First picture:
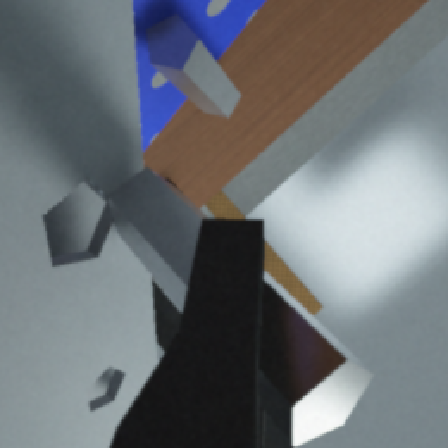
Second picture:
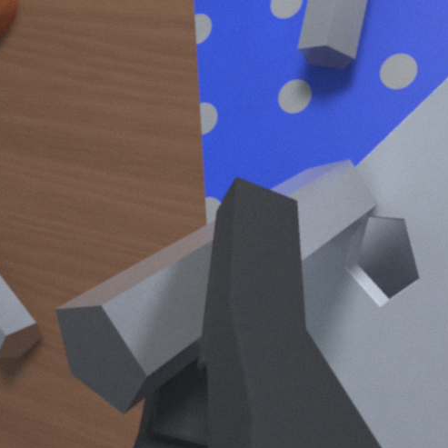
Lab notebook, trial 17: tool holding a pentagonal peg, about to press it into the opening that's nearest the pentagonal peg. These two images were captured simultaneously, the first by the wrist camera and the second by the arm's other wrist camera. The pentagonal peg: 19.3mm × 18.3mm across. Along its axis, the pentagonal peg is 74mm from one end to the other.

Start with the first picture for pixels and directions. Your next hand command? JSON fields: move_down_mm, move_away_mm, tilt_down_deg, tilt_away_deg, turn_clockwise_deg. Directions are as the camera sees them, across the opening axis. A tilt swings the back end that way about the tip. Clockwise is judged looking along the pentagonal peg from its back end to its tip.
{"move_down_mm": 11.5, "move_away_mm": -12.4, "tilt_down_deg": -14, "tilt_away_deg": 13, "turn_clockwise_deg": 9}
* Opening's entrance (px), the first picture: (81, 225)
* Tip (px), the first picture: (143, 203)
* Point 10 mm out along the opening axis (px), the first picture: (110, 241)
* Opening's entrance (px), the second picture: (379, 257)
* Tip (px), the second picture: (338, 197)
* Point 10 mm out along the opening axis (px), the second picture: (350, 263)
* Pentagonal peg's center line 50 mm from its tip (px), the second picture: (201, 288)
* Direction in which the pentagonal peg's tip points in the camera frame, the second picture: [0.56, -0.38, 0.73]
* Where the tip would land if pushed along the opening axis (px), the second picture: (347, 196)
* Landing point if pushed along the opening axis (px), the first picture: (134, 199)
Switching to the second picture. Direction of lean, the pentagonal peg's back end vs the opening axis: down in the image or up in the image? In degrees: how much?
Down, 16°
